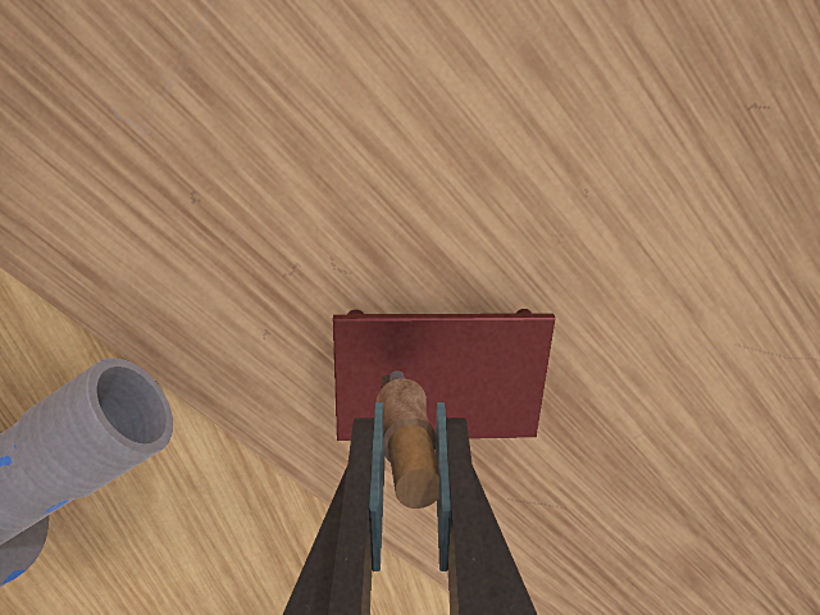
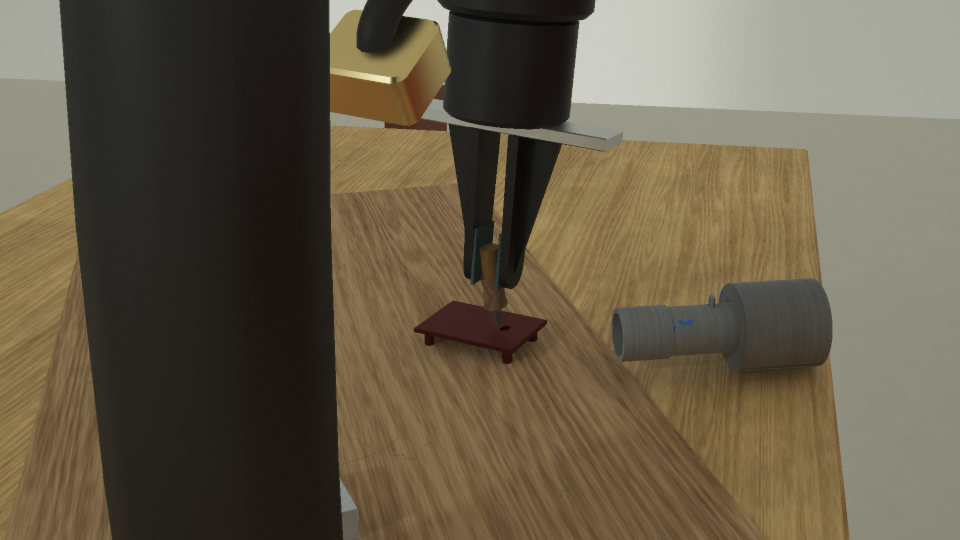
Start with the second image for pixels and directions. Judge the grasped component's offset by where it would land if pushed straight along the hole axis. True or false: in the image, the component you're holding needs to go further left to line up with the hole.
False
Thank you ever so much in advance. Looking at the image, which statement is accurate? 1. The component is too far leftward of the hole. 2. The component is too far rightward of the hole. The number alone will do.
1
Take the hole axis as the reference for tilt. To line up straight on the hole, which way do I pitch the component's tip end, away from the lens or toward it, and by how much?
Toward the lens, 3°
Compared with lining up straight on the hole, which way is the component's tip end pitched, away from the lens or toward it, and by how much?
Away from the lens, 3°
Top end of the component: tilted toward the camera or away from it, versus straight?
Toward
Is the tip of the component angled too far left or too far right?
Too far right
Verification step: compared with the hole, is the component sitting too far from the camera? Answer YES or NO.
NO
